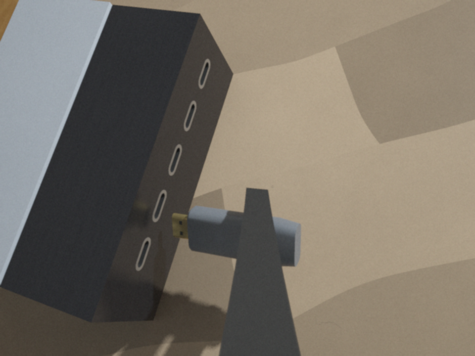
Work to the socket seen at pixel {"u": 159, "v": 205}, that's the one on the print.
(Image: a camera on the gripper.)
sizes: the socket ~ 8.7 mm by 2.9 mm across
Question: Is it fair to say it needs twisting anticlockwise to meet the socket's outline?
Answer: No
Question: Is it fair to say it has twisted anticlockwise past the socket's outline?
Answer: Yes
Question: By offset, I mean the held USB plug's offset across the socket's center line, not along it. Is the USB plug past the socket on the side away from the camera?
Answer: Yes
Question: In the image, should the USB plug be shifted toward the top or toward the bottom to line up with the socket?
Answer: Toward the top
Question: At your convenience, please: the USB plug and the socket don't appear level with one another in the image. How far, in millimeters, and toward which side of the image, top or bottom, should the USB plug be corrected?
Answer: Toward the top, 5 mm
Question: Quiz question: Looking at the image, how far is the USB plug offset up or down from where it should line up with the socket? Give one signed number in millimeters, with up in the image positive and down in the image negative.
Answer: -5 mm
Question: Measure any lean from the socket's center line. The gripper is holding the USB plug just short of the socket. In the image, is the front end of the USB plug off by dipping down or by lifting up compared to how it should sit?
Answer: down
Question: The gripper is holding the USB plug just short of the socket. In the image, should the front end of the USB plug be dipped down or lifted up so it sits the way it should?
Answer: up
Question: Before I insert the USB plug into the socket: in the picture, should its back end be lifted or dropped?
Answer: Dropped
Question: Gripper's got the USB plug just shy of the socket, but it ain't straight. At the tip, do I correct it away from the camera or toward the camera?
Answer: Toward
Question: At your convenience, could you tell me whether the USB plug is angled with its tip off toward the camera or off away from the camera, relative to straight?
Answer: Away
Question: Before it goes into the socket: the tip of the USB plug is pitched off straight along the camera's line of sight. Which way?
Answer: Away from the lens
